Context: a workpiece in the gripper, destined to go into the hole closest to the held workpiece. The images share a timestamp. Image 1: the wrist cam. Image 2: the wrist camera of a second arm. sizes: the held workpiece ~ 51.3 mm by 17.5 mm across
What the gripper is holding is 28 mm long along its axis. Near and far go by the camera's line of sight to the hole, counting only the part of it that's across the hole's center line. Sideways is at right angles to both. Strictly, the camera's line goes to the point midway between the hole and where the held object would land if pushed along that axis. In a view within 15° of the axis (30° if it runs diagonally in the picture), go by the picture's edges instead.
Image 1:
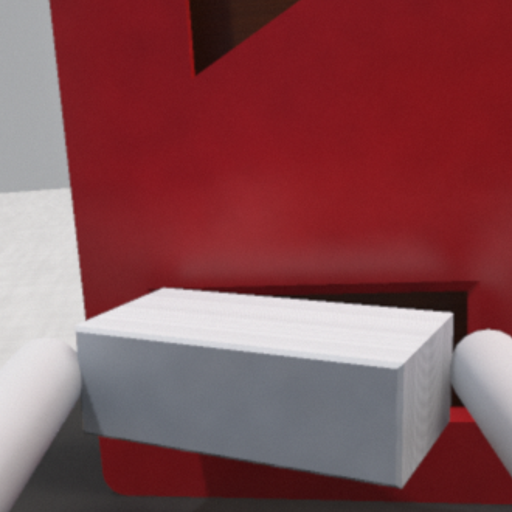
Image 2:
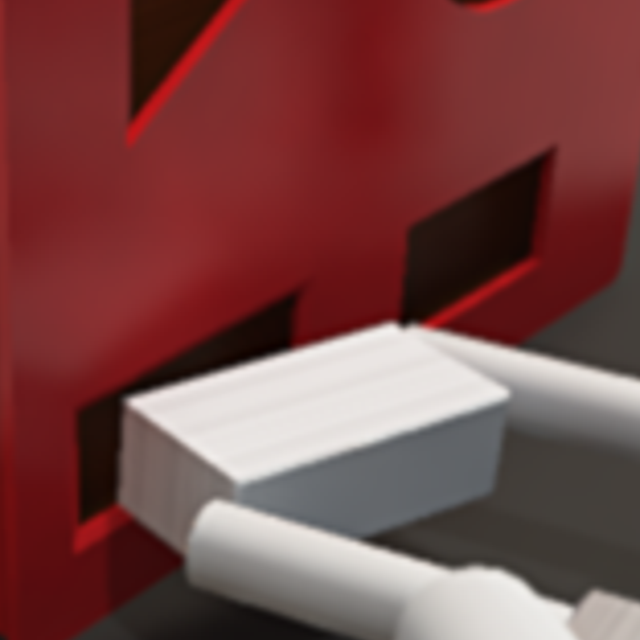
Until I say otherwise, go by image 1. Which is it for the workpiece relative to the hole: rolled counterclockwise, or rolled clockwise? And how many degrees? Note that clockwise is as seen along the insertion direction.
3 deg clockwise
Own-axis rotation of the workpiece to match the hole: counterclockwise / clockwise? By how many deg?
3 deg counterclockwise
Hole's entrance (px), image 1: (310, 354)
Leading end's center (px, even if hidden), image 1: (300, 349)
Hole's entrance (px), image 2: (198, 409)
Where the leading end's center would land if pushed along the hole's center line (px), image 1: (309, 332)
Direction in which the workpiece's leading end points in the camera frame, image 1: [0.43, -0.25, 0.86]
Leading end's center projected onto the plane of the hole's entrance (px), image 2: (199, 387)
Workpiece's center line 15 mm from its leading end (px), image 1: (262, 376)
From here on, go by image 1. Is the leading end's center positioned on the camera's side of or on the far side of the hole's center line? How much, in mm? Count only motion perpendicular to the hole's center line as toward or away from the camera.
3.6 mm to the camera's side
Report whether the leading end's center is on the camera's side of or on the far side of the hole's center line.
Camera's side
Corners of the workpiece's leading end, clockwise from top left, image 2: (125, 401), (385, 327), (373, 417), (120, 496)
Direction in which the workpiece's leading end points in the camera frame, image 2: [-0.54, -0.46, 0.70]
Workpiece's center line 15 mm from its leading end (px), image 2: (318, 451)
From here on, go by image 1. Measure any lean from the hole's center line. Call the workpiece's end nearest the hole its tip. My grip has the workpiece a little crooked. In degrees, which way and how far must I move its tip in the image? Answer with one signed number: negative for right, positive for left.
13°
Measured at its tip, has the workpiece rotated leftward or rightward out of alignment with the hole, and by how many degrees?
Rightward, 13°
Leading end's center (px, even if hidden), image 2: (256, 410)
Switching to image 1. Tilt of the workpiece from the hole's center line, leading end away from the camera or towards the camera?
Towards
